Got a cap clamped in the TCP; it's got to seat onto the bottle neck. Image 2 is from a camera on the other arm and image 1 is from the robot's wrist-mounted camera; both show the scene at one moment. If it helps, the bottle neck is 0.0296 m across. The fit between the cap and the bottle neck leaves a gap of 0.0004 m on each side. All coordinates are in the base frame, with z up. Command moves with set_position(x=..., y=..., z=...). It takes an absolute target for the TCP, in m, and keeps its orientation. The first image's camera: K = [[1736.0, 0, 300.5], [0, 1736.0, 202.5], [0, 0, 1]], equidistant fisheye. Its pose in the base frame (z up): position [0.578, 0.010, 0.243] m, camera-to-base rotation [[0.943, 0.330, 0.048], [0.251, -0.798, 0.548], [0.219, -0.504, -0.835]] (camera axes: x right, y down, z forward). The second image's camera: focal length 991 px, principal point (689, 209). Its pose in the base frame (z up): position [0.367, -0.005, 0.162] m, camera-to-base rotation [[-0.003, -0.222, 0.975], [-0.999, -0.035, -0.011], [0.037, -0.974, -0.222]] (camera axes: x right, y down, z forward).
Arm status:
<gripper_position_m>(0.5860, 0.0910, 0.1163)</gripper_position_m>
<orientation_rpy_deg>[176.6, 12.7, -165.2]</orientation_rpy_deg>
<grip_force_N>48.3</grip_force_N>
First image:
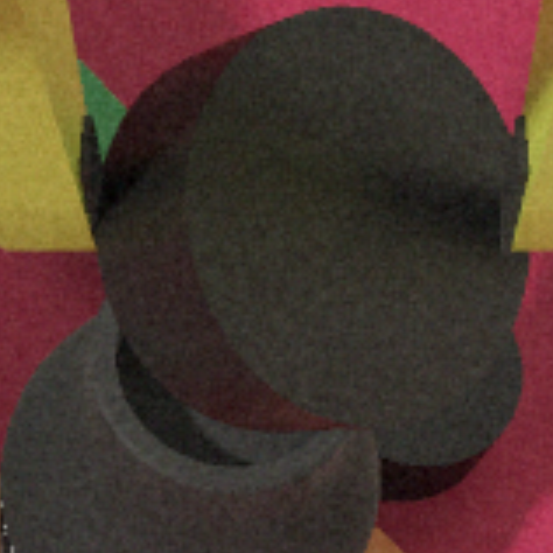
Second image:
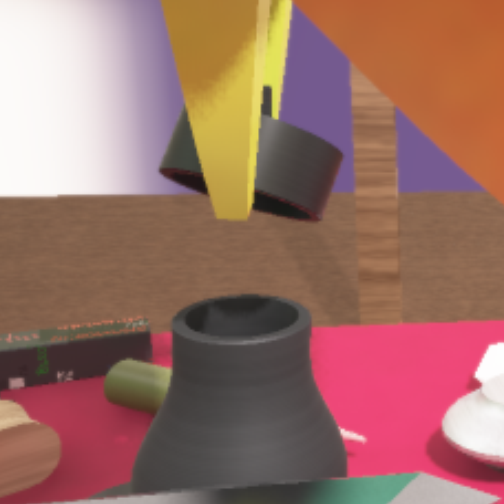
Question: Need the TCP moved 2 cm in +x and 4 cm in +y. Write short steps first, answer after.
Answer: Now at (0.5860, 0.0910, 0.1163)
Move by (0.0200, 0.0400, 0.0000)
x: 0.5860 + 0.0200 = 0.6060
y: 0.0910 + 0.0400 = 0.1310
z: 0.1163 + 0.0000 = 0.1163
Answer: set_position(x=0.6060, y=0.1310, z=0.1163)
